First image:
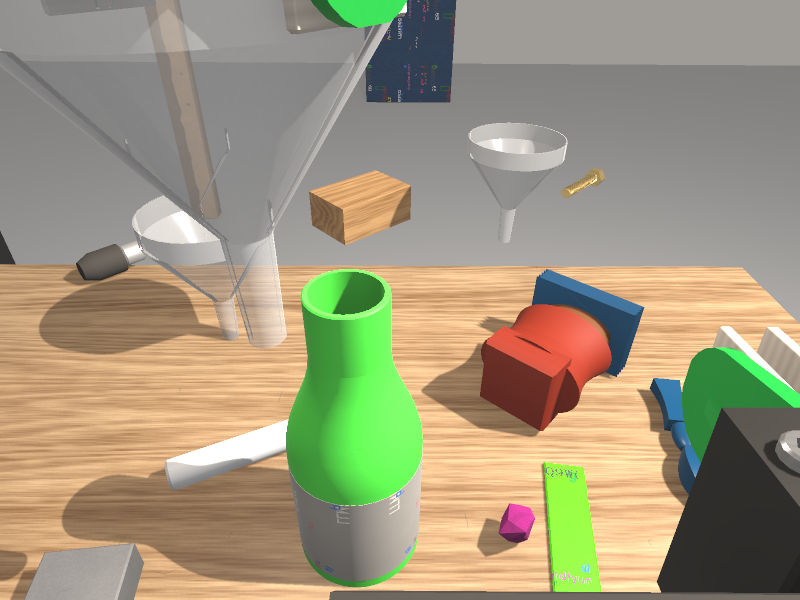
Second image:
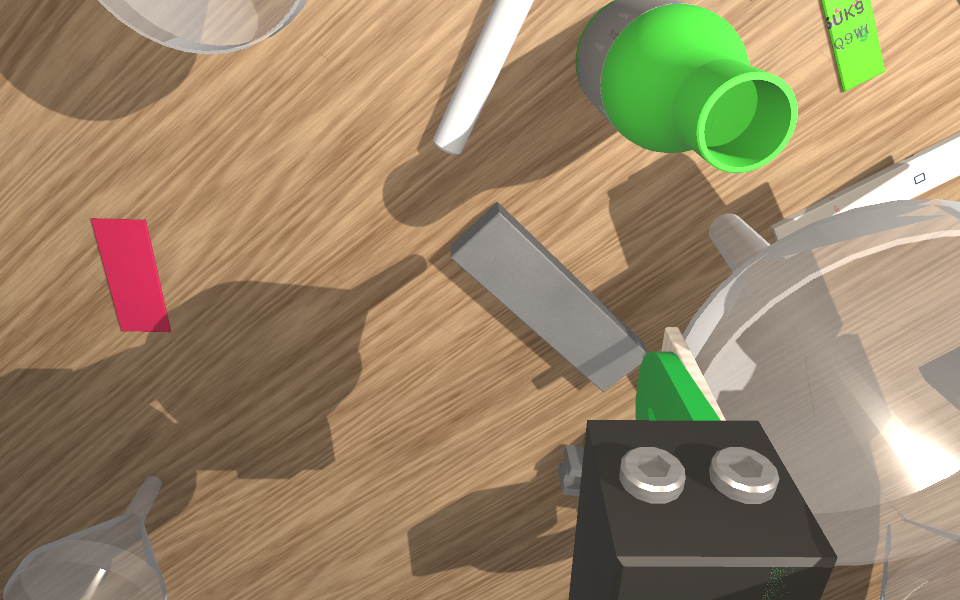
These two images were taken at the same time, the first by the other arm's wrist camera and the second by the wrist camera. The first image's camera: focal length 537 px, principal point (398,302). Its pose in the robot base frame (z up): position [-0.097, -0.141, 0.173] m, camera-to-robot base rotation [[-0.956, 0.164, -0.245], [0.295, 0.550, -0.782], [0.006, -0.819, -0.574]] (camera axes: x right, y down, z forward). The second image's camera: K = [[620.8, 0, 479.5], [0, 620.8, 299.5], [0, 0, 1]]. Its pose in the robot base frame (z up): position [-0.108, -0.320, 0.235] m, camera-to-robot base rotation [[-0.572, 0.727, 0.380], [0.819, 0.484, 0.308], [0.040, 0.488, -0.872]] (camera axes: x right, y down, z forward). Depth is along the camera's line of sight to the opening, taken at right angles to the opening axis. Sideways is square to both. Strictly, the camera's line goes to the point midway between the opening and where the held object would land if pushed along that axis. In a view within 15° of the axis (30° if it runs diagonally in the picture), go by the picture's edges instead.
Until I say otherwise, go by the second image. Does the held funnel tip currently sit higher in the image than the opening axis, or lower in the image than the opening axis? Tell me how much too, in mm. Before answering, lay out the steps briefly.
Tip at (726,229), opening at (747,124)
Gap along the axis ≈ 0.9 mm
Pushed straight in, it lands at (724,227)
Its miss has a component of 94.9 px toward the bottom of the picture
Scale that way ≈ 4.73 px/mm
Offset = 94.9 / 4.73 = 20.1 mm
Answer: lower, 20.1 mm
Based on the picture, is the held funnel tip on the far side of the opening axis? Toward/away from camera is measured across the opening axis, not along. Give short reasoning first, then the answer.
The second image: tip at (726,229), opening at (747,124)
The first image: tip at (267,337), opening at (346,291)
Let g be the gap along the axis, d the offset away from the second image's camera, and s the offset downward in the second image
s ≈ 20.0 mm
In the second image it looks 9.9 mm out along the axis: 0.47 g + 0.87 d - 0.12 s = 9.9
In the first image it looks -8.7 mm out along the axis: 0.83 g - 0.55 d - 0.1 s = -8.7
Solving: g = 1.0 mm, d = 13.6 mm
Answer: yes
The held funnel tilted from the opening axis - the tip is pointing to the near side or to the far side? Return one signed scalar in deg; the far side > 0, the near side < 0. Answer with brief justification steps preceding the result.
Tip at (726,229)
50 mm back along its center line: (827,345)
If it were straight, that would be at (841,345)
The difference has a component of 9.3 px to the near side
At about 4.74 px/mm, that's 9.3 / 4.74 = 2.0 mm
Its tail end leans asin(2.0 / 50) = 2° that way, so its tip points to the far side
Answer: 2
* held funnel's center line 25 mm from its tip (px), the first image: (245,230)
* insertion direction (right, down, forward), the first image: [-0.01, 0.82, 0.57]
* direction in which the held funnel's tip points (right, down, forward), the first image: [0.03, 0.84, 0.55]
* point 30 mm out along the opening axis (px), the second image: (817,165)
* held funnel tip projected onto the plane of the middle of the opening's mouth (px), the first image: (268,340)
